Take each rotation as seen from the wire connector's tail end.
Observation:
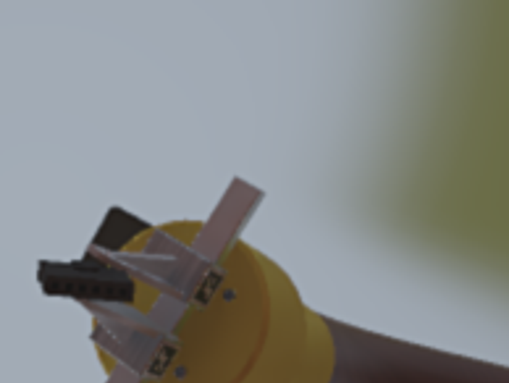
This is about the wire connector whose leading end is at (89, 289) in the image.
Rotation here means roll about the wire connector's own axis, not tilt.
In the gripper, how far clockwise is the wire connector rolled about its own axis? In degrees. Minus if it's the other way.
+26
